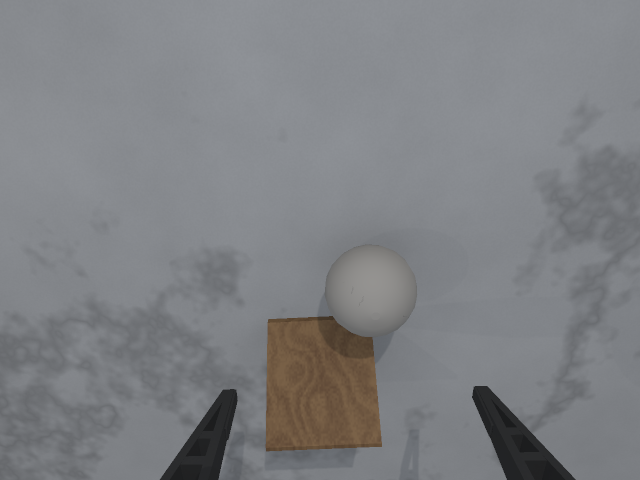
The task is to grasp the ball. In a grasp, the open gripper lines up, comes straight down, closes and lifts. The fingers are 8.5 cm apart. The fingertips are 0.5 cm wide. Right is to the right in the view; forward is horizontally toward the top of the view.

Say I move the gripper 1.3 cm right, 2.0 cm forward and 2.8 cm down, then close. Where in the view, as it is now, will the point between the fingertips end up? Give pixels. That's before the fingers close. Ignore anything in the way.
(382, 303)

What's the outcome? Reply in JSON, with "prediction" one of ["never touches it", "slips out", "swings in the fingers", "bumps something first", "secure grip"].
{"prediction": "secure grip"}

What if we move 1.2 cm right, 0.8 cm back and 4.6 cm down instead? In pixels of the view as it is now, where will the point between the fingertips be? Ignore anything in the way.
(371, 334)

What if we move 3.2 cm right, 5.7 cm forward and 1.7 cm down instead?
(450, 229)
